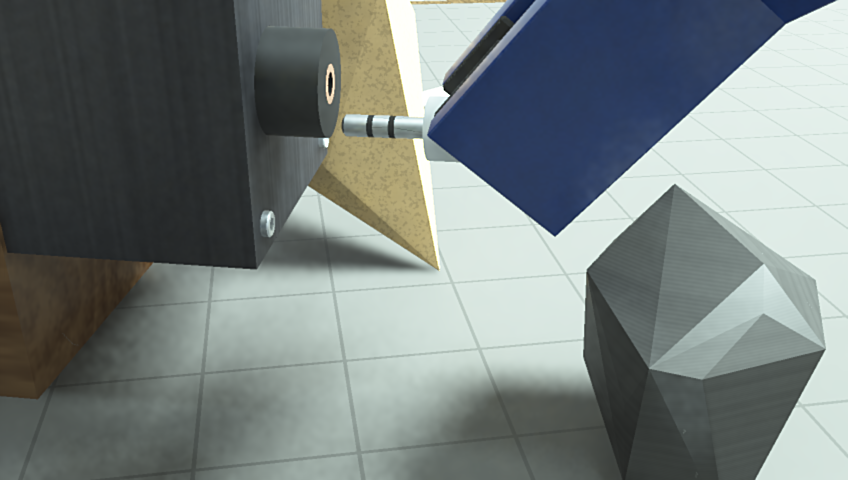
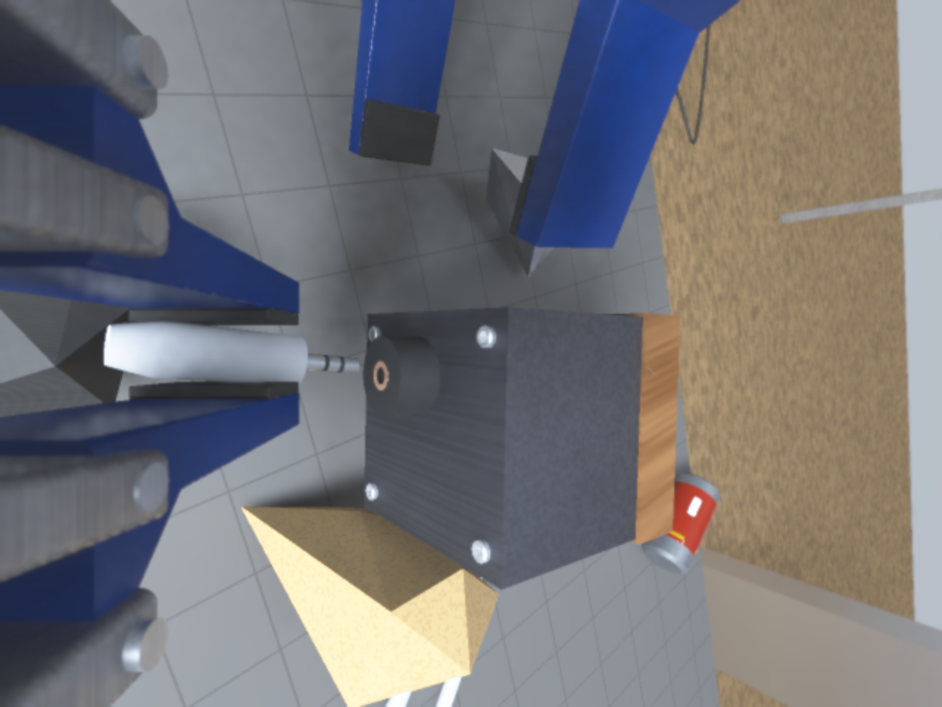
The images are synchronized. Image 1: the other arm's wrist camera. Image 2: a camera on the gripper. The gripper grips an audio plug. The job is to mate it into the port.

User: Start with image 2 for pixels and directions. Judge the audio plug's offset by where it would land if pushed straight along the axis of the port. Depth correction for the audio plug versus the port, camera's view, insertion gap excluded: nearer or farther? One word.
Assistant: nearer
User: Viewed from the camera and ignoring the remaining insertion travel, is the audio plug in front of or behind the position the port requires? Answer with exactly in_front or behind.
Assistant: behind
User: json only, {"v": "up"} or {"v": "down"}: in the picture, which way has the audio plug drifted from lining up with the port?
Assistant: {"v": "up"}
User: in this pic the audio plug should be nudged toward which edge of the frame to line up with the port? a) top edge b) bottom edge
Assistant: b
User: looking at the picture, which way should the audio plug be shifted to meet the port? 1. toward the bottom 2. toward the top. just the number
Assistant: 1
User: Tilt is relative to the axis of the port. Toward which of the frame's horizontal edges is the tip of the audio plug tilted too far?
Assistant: Toward the bottom edge
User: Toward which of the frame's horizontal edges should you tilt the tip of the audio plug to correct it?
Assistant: Toward the top edge
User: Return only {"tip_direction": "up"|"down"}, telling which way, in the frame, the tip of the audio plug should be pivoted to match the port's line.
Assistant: {"tip_direction": "up"}
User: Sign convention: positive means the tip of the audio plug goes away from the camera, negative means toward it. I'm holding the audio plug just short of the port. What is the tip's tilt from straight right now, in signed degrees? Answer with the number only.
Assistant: 3
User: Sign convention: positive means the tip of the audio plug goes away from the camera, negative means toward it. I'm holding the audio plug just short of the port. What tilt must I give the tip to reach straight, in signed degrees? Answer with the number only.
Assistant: -3
